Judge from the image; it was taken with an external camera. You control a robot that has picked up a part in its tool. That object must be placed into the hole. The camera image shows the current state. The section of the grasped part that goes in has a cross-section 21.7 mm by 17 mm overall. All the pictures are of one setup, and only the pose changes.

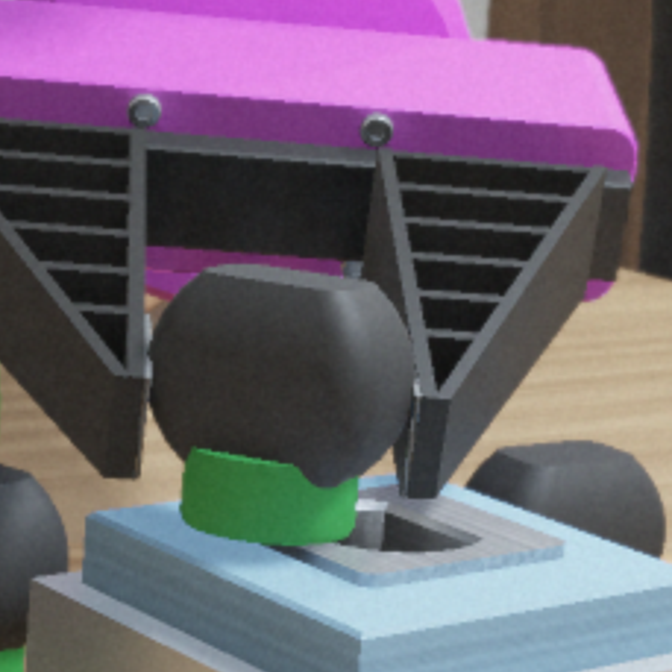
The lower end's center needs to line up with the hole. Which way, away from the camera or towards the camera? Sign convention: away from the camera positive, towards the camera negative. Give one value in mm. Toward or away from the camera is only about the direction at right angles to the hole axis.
5
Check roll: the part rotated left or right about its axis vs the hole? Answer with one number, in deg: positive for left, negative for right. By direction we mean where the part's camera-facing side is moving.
-28.2
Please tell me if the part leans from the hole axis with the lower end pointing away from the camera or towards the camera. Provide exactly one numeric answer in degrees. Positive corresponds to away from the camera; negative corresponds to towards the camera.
-2.2
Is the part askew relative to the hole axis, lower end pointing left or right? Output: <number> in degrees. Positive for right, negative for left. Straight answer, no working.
-1.3
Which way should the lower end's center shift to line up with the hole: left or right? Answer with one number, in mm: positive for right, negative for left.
15
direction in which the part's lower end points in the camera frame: [-0.10, 1.00, 0.02]

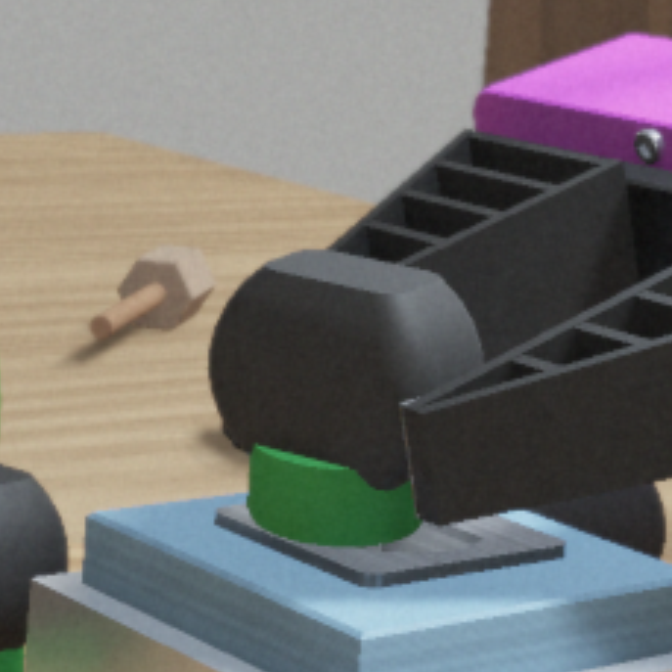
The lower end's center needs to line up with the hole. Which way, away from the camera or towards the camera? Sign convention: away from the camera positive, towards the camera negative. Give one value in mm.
10
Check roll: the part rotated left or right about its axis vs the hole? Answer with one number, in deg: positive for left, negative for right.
-21.3
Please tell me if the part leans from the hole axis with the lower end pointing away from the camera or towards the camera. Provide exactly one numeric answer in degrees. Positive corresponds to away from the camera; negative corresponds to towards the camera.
5.1
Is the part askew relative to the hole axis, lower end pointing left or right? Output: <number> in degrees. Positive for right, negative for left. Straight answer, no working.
0.2
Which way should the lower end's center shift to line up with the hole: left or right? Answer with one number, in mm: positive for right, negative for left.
7
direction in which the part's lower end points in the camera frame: [-0.07, 0.99, 0.15]

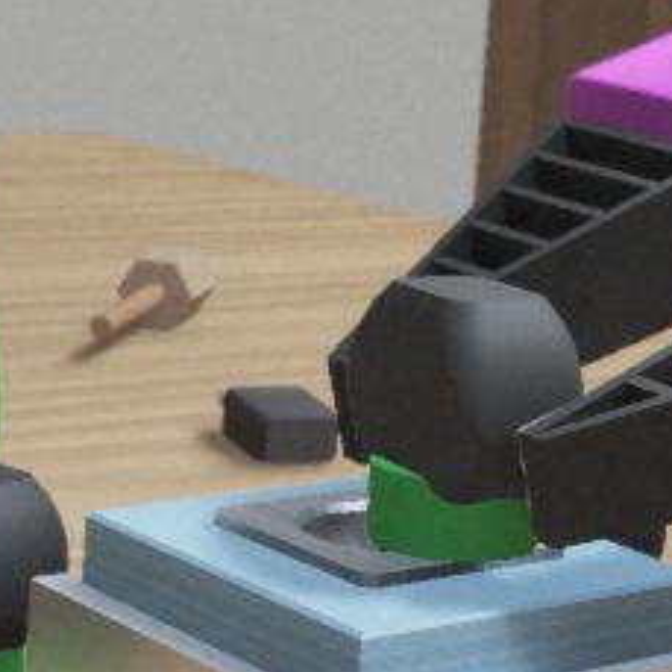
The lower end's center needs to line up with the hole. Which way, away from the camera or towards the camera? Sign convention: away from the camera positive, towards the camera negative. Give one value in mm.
12
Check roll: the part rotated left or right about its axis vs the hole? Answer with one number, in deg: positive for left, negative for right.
12.9
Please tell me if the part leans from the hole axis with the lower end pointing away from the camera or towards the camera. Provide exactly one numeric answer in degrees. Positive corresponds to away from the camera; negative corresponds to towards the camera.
-1.7
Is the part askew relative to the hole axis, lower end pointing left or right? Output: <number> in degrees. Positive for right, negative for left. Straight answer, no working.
1.5
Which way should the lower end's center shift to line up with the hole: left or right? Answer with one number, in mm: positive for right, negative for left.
-8
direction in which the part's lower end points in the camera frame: [-0.05, 1.00, 0.03]

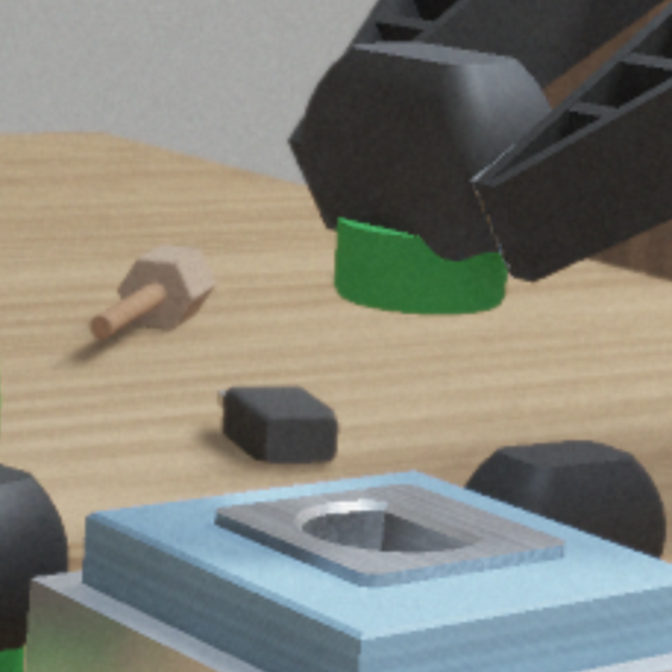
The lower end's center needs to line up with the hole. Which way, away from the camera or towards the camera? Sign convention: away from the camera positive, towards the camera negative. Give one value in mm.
-1
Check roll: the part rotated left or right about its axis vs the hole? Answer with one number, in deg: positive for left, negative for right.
-8.2
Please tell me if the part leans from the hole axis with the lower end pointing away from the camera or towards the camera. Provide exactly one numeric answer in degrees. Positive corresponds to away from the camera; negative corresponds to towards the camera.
2.0
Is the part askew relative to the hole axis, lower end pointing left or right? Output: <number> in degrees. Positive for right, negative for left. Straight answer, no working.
0.7
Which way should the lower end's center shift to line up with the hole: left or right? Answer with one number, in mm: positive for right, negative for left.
-2
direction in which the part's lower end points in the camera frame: [-0.06, 0.99, 0.10]

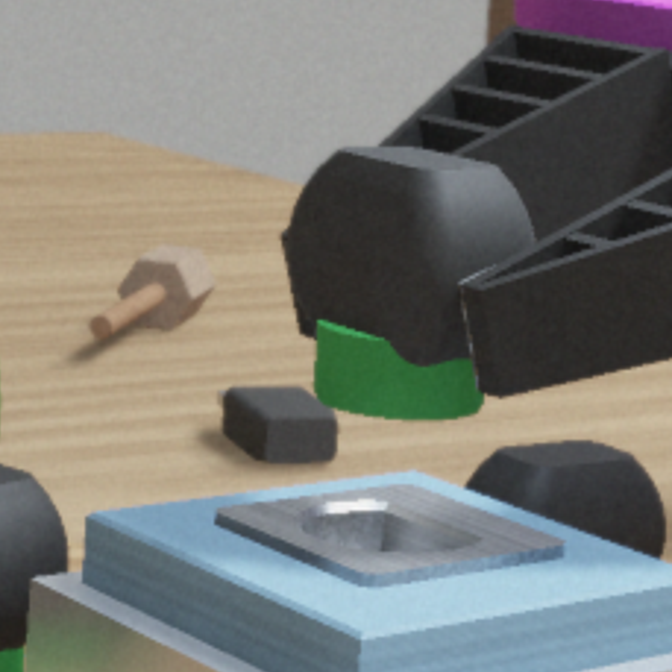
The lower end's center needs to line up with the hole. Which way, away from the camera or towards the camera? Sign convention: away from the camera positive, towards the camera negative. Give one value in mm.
0
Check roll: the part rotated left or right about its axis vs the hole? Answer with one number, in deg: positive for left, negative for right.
0.0
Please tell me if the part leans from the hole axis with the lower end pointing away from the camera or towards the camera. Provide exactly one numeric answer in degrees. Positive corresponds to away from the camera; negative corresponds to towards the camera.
0.0
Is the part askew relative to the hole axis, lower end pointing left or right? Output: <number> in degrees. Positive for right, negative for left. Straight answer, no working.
0.0
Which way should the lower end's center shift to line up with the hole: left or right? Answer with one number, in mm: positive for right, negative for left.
0
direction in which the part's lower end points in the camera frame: [-0.07, 1.00, 0.06]

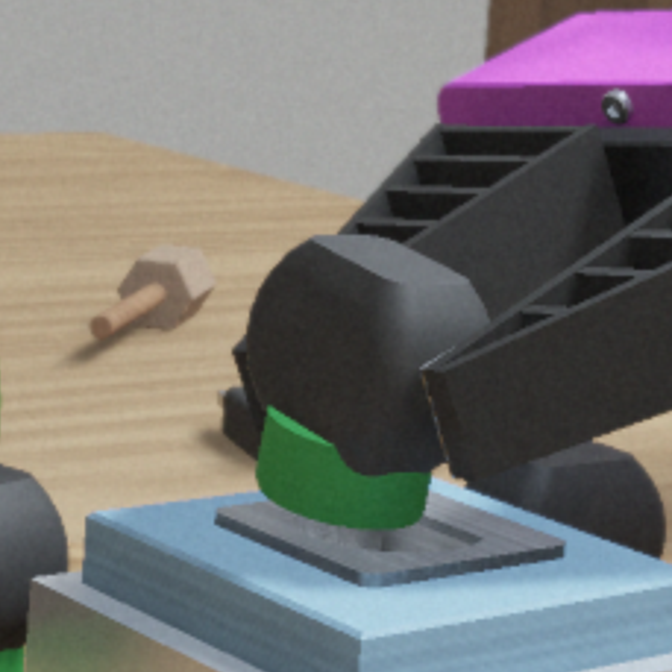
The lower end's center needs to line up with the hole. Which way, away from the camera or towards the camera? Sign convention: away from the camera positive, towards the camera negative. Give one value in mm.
5
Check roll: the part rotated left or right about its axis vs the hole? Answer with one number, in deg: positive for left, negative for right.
0.7
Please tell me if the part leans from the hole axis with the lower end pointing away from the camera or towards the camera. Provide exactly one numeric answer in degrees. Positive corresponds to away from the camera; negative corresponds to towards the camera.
4.5
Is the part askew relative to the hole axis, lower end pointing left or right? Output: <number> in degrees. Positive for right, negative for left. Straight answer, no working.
-7.3
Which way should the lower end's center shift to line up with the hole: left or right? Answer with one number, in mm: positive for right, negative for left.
6
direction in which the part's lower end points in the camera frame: [-0.20, 0.97, 0.14]

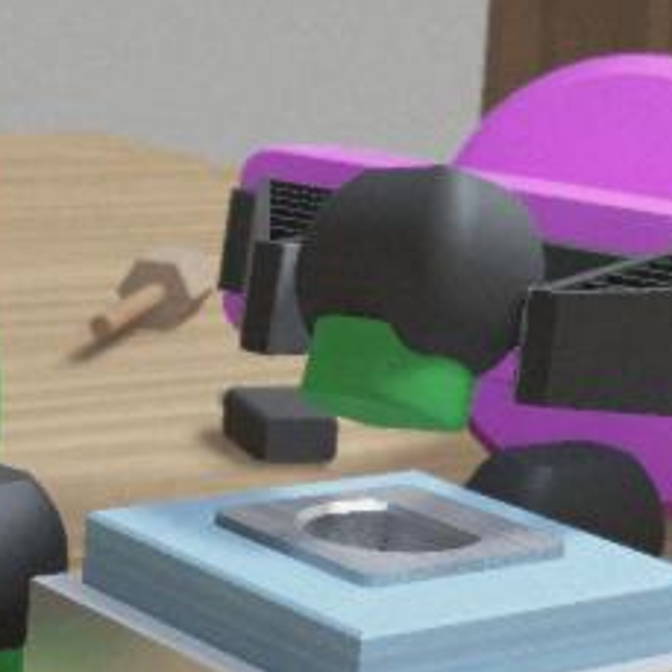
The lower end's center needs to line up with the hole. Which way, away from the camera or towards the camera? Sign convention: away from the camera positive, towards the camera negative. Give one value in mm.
2
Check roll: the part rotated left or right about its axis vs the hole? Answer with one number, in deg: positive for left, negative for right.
0.5
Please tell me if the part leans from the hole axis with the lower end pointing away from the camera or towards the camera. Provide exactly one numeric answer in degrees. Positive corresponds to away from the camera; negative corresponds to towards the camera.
-21.4
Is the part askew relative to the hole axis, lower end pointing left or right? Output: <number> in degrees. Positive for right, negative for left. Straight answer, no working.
-10.0
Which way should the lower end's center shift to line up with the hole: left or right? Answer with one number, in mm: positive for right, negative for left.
2
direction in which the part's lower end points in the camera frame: [-0.24, 0.92, -0.30]

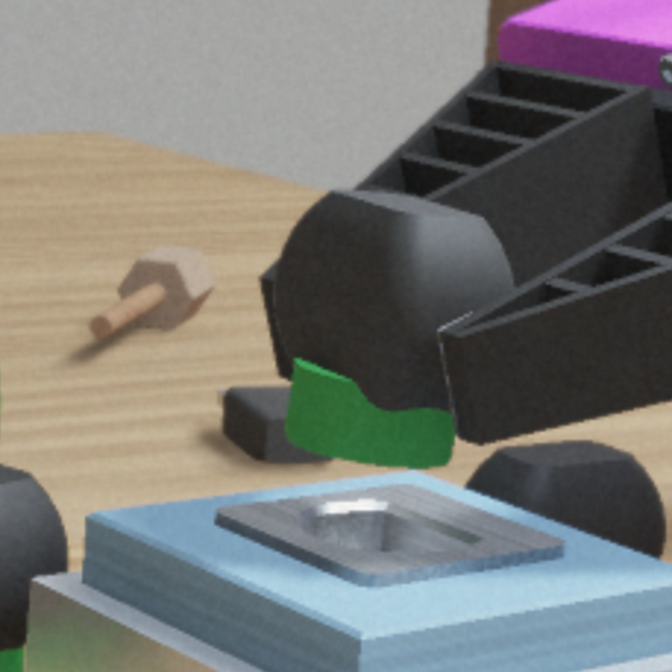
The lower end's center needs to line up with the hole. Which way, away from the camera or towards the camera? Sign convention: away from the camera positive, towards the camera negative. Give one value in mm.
2
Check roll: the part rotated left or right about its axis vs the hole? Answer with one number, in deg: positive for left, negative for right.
5.6
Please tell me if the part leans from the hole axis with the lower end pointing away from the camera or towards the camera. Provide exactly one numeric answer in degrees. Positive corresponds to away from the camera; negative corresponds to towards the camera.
-2.5
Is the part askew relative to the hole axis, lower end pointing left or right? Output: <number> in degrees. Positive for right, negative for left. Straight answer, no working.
-4.4
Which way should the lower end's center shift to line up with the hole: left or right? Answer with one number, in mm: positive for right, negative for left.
3
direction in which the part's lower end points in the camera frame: [-0.15, 0.99, 0.02]
